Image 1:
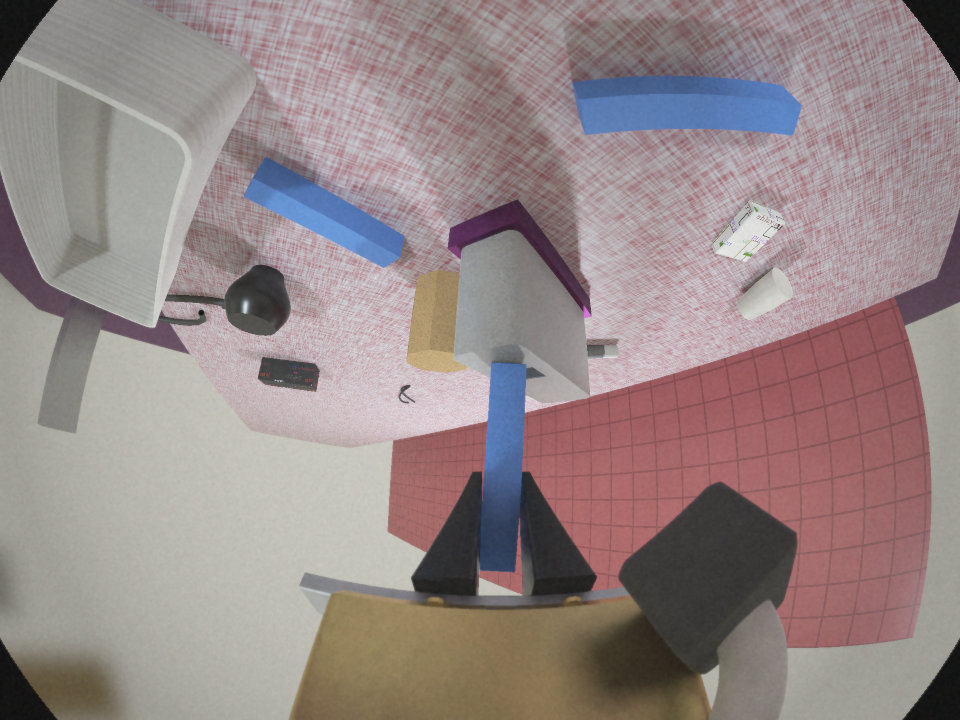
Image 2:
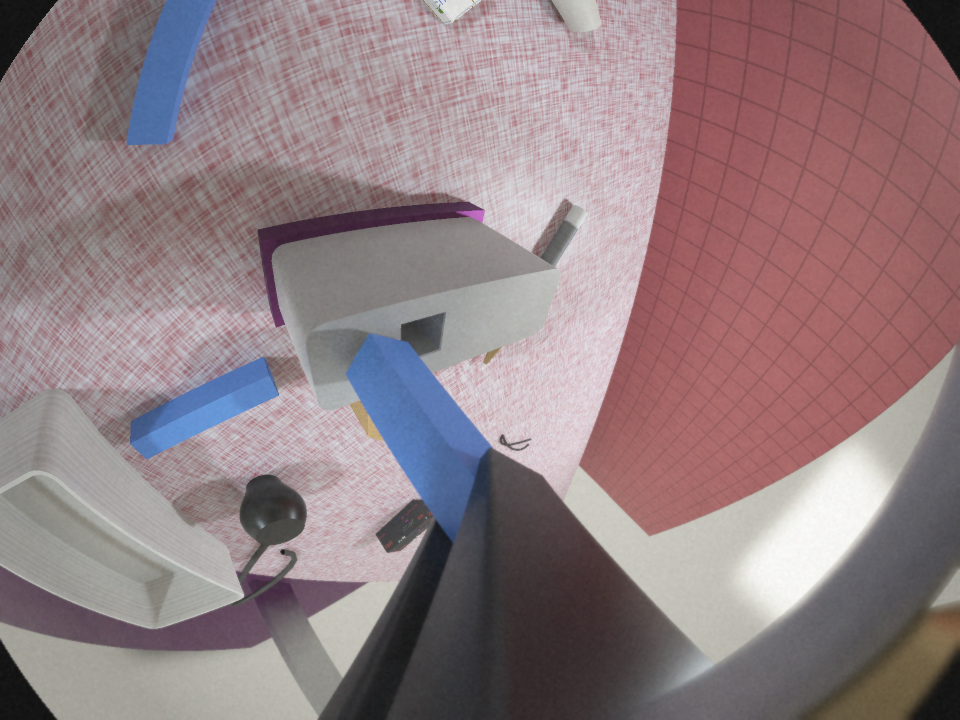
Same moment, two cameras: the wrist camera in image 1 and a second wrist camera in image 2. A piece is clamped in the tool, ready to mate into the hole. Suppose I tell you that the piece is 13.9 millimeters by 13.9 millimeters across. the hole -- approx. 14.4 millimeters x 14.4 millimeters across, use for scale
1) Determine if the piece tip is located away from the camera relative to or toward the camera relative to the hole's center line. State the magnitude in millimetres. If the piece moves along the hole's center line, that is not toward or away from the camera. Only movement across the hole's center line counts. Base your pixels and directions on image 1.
toward, 14.0 mm
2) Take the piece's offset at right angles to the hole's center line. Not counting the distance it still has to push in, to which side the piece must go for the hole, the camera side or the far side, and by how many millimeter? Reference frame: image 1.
To the far side, 14.0 mm.
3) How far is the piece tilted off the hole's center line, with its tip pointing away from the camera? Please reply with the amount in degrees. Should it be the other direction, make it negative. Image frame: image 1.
-1.1
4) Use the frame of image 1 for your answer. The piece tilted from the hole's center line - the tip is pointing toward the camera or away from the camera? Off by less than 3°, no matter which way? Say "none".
none
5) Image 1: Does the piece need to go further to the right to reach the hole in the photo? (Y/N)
Y
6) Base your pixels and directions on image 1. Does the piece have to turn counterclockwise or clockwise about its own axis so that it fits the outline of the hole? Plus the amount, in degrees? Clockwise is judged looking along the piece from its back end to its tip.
counterclockwise, 32.2°
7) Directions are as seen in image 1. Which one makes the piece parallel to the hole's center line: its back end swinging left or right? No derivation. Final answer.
right
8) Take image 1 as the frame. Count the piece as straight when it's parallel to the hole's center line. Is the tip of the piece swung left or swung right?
It's swung right.
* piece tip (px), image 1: [508, 368]
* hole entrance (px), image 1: [524, 374]
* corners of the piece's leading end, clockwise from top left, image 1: [491, 361], [526, 363], [523, 373], [491, 372]
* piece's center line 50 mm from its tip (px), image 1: [501, 491]
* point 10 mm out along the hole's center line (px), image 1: [524, 395]
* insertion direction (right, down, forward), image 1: [0.04, -0.94, 0.34]
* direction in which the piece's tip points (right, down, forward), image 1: [0.07, -0.95, 0.32]
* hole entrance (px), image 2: [422, 338]
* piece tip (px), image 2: [376, 356]
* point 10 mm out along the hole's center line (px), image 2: [440, 358]
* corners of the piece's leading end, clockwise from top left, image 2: [368, 332], [407, 341], [383, 378], [345, 373]
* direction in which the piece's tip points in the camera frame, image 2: [-0.59, -0.63, 0.50]
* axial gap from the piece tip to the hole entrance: 1.8 mm
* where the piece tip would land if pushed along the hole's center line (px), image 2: [373, 353]
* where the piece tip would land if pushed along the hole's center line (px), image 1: [508, 364]
